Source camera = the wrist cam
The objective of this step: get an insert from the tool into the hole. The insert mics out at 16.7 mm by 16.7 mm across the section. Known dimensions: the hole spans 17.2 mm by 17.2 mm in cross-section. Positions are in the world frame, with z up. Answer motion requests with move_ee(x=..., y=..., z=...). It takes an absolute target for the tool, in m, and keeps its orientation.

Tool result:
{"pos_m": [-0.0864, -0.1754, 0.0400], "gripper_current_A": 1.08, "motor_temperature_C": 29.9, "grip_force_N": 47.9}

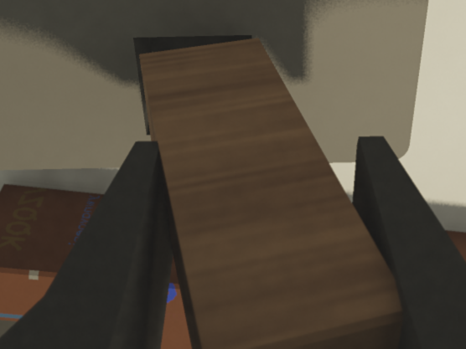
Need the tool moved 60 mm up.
move_ee(x=-0.0864, y=-0.1754, z=0.1000)
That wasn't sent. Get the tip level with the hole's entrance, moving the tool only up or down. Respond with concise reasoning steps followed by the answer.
Now at [-0.0864, -0.1754, 0.0400]
Move by [0.0000, 0.0000, -0.0038]
x: -0.0864 + 0.0000 = -0.0864
y: -0.1754 + 0.0000 = -0.1754
z: 0.0400 - 0.0038 = 0.0362
=> move_ee(x=-0.0864, y=-0.1754, z=0.0362)
